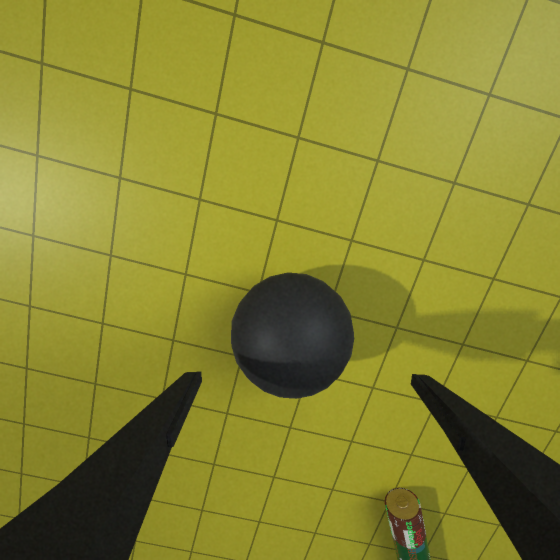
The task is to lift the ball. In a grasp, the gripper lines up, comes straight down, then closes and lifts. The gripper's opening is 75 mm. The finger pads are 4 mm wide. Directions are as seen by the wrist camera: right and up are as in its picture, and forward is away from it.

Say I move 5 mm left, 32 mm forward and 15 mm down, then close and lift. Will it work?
No.

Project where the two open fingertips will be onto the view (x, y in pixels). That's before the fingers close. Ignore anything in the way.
(209, 387) and (370, 389)

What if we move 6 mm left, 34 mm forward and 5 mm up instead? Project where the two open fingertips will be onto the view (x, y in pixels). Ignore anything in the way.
(207, 341) and (365, 343)

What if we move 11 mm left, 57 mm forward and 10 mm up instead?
(208, 325) and (344, 326)

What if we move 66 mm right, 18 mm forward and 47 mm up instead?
(371, 250) and (550, 253)

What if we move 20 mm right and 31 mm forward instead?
(261, 354) and (423, 356)
